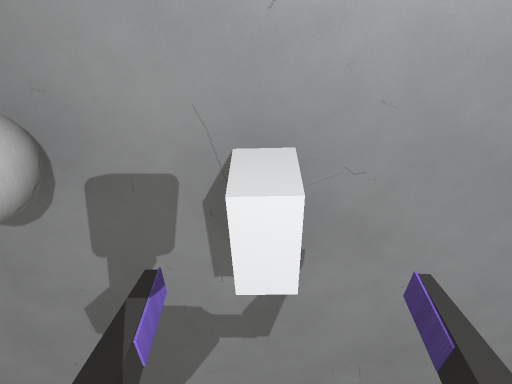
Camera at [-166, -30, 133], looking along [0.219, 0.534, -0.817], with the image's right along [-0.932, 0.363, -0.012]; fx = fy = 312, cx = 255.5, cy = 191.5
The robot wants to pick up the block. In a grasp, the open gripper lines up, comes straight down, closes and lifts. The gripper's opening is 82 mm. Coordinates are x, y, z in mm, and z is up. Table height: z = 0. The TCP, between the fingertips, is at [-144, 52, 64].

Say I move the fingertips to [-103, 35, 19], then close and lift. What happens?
A finger hits the block on the way in.

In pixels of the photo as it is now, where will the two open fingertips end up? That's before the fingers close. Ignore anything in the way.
[91, 196] and [272, 199]

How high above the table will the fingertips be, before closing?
19 mm
